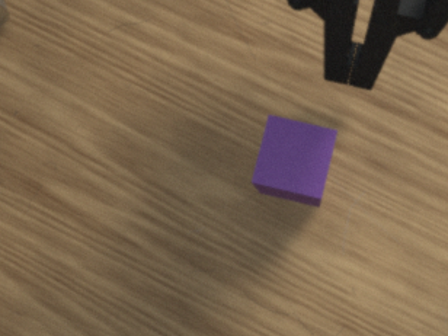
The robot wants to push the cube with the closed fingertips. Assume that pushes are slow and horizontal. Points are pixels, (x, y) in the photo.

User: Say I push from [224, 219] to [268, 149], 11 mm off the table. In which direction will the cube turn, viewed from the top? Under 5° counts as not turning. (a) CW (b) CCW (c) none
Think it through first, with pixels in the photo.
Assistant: In the photo, it goes mostly up.
The center of mass is at [295, 164].
The push's line passes left of the center of mass.
Pushing up, left of the center of mass, turns it clockwise.
Answer: a
